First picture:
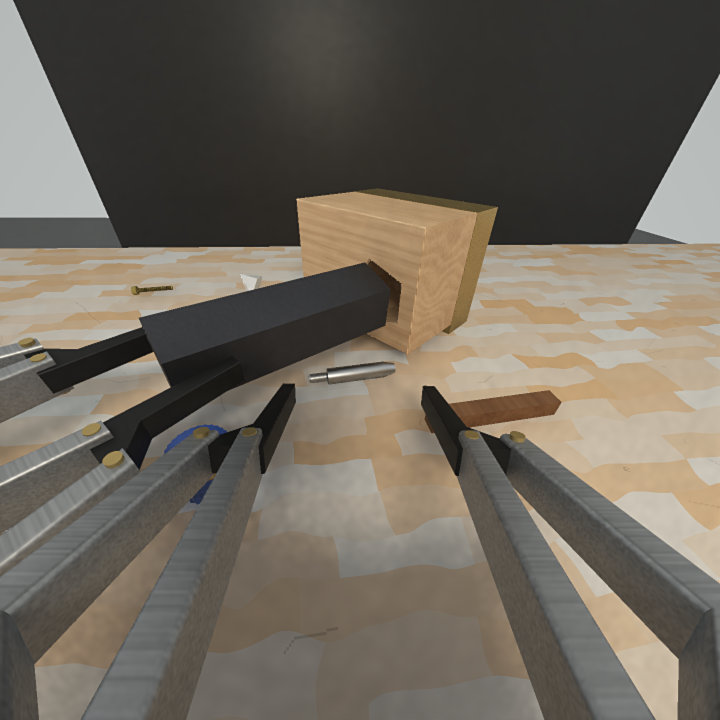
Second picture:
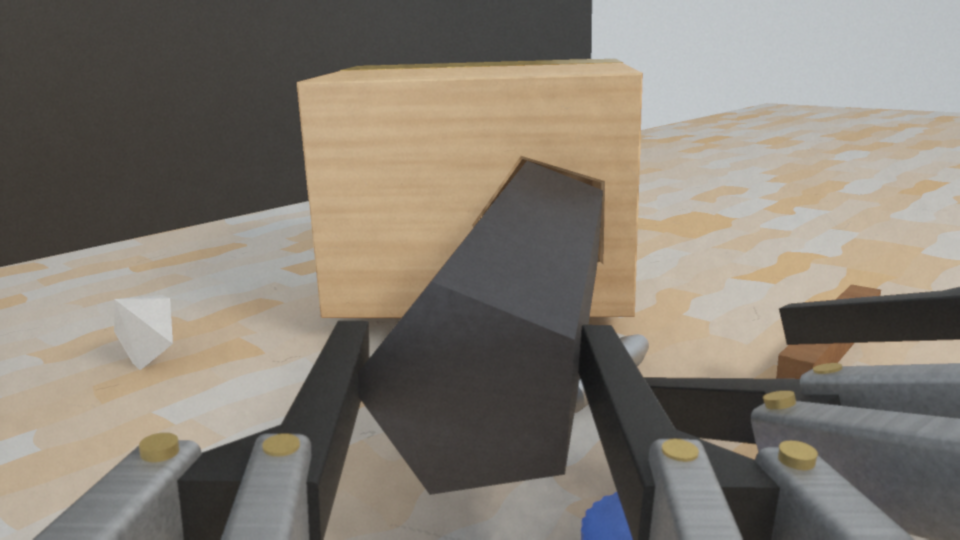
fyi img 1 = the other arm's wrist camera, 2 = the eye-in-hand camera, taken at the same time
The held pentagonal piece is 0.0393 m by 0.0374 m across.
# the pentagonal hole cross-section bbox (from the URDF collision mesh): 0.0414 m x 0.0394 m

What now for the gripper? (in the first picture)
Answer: Swing the held pentagonal piece's rear end 4.4° toward the bottom of the picture and 5.3° toward the viewer, pivoting on its tip. Turn it 3.4° anticlockwise, as seen from its rear end. Move the held pentagonal piece 1.0 mm toward the bottom of the picture and 0.8 mm away from the viewer. Then slide it straight in.
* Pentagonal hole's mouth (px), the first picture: [376, 295]
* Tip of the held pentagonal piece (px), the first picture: [369, 296]
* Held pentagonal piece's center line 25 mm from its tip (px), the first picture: [336, 307]
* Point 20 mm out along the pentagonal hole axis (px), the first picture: [354, 305]
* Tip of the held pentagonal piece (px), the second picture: [544, 225]
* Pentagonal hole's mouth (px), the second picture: [544, 224]
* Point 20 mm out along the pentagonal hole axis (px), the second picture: [545, 241]
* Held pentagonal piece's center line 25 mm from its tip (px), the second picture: [534, 248]
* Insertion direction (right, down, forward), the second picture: [0.07, -0.31, 0.95]
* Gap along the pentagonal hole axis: 6.6 mm
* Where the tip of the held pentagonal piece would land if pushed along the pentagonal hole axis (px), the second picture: [544, 220]
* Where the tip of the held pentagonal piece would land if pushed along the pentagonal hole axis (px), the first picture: [376, 293]
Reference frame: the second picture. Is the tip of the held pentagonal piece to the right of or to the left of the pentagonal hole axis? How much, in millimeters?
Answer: 0.0 mm
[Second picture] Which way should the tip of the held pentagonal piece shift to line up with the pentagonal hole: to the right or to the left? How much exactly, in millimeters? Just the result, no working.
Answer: 0.0 mm
